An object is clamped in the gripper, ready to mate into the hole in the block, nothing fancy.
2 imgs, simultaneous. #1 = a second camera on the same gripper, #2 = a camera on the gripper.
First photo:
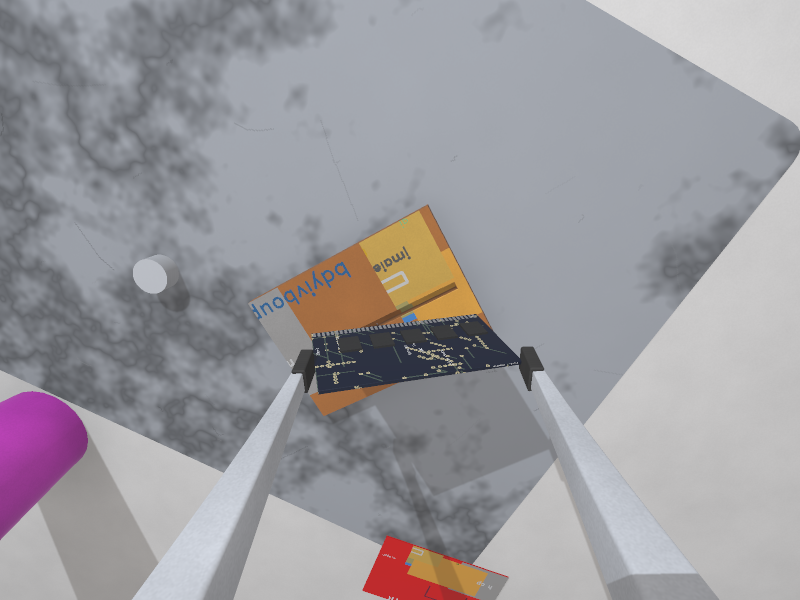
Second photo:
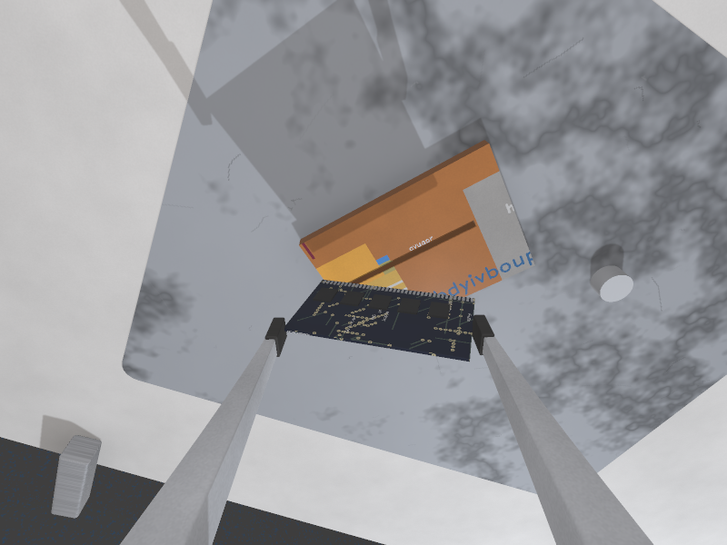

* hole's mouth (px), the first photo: [385, 320]
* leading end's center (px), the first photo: [396, 324]
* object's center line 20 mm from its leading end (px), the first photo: [407, 344]
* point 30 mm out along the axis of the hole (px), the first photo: [378, 343]
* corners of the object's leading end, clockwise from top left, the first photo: [315, 333], [472, 314], [472, 317], [315, 336]
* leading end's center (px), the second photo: [394, 289]
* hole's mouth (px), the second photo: [405, 257]
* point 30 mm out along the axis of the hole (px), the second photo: [413, 286]
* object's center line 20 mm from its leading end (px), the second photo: [385, 310]
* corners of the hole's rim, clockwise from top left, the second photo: [340, 286], [473, 220], [476, 226], [343, 291]
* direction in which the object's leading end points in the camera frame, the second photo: [0.28, -0.45, 0.85]
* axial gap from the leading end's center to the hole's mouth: 22.2 mm
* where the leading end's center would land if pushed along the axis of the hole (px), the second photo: [390, 267]
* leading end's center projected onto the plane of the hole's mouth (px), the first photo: [400, 308]
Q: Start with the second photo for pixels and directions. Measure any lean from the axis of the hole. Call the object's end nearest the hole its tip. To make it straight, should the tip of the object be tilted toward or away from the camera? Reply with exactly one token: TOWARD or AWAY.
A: TOWARD
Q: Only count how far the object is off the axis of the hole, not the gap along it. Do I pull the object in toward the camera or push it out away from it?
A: Pull it in toward the camera, 4.5 mm.
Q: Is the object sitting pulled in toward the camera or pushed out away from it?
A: Pushed out away from the camera, 4.5 mm.
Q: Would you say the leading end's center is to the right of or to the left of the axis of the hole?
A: left
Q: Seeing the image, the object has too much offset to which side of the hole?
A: The left
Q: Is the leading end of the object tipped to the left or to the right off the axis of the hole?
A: right
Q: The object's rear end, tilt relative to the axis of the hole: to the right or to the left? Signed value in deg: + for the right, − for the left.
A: -17
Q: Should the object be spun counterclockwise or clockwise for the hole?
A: Counterclockwise
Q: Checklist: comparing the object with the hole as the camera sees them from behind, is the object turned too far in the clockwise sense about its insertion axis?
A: Yes
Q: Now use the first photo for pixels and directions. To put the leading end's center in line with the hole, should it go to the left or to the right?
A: left
